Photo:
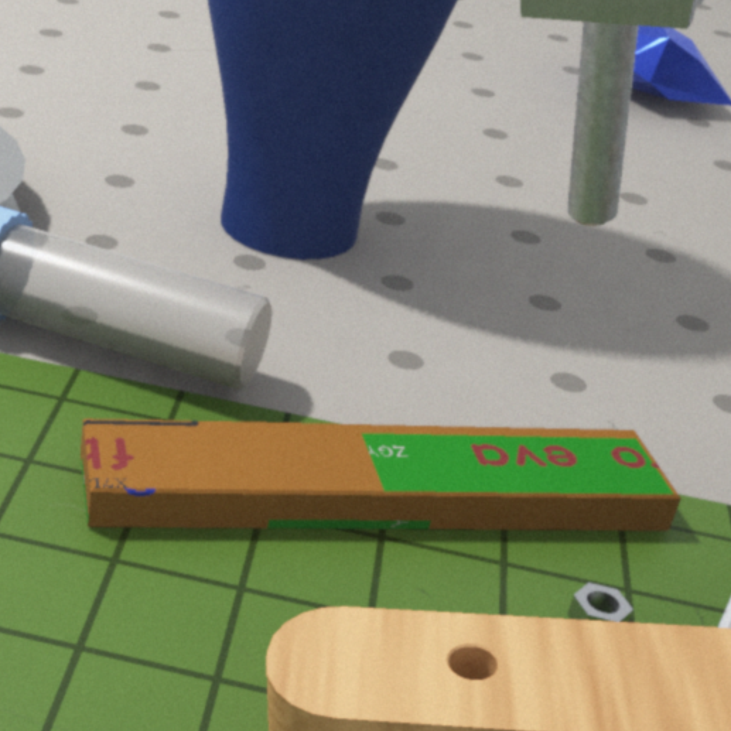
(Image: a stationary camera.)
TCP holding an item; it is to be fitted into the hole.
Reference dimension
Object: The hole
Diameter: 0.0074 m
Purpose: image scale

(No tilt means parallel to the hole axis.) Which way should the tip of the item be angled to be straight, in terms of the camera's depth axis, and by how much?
Toward the camera, 6°
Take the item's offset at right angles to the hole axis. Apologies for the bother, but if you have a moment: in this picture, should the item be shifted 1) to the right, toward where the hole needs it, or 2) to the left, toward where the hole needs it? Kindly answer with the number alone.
2
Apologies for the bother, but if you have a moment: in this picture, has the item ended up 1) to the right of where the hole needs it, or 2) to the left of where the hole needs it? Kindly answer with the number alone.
1
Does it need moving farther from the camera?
Yes.
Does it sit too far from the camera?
No.
